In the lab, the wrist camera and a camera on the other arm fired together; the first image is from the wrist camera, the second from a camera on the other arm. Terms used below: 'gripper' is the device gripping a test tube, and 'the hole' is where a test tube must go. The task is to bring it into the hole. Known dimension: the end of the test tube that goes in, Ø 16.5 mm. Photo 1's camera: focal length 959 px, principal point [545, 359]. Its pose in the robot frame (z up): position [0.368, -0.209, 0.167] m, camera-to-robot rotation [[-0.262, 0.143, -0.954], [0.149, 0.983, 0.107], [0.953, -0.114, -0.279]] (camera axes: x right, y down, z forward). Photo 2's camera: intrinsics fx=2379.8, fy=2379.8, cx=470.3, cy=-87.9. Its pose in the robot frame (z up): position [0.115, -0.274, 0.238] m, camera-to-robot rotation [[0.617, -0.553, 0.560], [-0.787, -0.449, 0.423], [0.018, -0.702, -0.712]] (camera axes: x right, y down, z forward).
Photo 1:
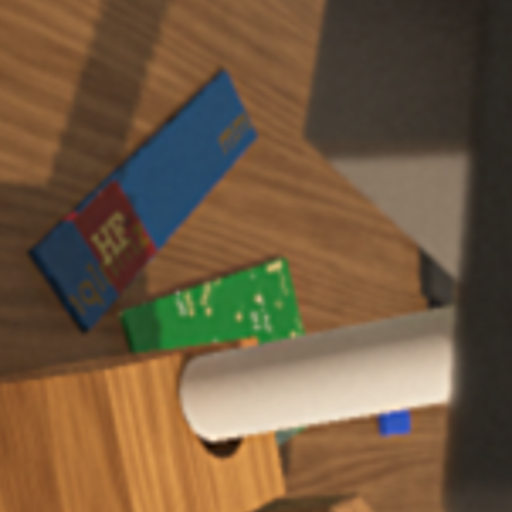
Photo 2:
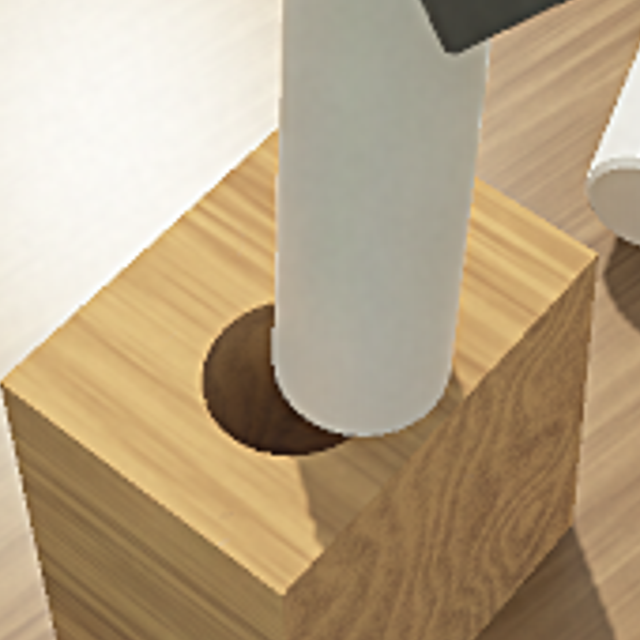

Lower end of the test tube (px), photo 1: [205, 398]
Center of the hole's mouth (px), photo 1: [220, 416]
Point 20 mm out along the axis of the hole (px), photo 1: [309, 405]
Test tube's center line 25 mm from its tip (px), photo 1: [316, 378]
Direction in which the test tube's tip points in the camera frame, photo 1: [-0.94, 0.17, 0.30]
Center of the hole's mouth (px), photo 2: [294, 375]
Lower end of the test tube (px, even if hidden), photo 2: [362, 363]
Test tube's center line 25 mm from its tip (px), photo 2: [374, 202]
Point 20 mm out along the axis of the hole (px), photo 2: [286, 245]
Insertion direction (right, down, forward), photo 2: [-0.02, 0.70, 0.71]
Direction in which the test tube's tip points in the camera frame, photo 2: [-0.07, 0.69, 0.72]
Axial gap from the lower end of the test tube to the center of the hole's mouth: 0.6 mm
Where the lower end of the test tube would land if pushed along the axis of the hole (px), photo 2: [362, 367]
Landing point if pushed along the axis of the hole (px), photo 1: [202, 399]

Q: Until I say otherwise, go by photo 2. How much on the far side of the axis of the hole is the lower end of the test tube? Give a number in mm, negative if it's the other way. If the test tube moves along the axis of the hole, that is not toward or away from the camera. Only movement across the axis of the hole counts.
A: 0.5

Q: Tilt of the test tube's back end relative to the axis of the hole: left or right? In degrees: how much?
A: 3.1 degrees right

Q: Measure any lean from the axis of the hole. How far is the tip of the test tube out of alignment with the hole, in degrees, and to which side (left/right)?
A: 3.1 degrees, left
